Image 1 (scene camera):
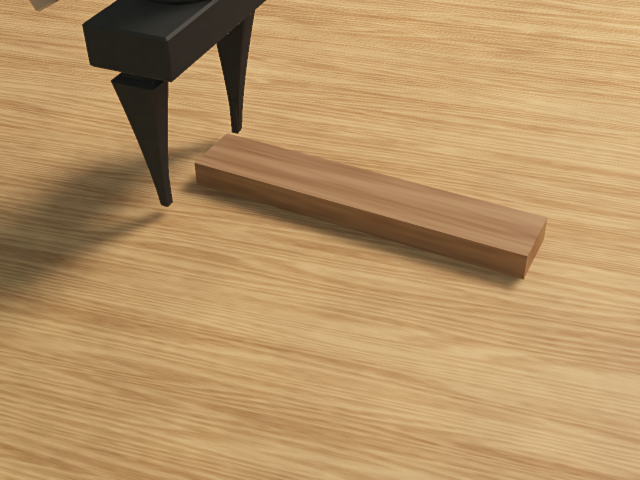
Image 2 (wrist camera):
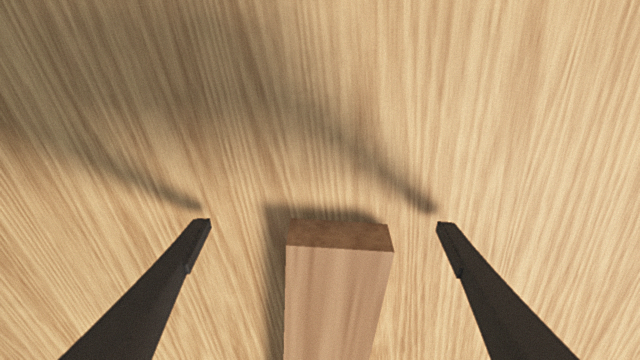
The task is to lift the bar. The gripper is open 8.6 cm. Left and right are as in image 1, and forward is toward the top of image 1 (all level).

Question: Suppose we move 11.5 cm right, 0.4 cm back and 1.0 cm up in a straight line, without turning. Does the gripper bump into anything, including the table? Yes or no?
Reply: Yes
